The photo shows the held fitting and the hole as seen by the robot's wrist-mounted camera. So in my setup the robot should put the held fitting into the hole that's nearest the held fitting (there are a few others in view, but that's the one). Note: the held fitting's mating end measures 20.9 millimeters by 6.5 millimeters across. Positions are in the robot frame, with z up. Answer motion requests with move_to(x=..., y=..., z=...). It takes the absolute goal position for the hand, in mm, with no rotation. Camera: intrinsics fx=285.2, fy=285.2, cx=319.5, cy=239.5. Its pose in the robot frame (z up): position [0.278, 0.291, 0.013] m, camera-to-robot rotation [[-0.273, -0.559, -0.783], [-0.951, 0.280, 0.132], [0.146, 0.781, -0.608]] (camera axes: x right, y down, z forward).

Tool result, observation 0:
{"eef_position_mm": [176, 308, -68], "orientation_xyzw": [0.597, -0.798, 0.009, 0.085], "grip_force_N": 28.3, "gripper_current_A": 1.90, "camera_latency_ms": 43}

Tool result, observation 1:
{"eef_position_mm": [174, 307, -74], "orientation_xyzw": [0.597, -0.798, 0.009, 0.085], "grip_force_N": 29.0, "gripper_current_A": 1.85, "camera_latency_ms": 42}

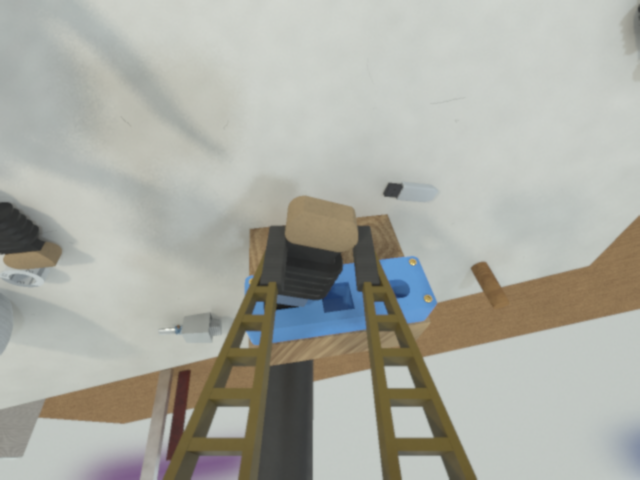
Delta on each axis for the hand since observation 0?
[-2, -1, -6]

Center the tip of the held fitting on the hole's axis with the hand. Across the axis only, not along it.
move_to(x=175, y=312, z=-75)
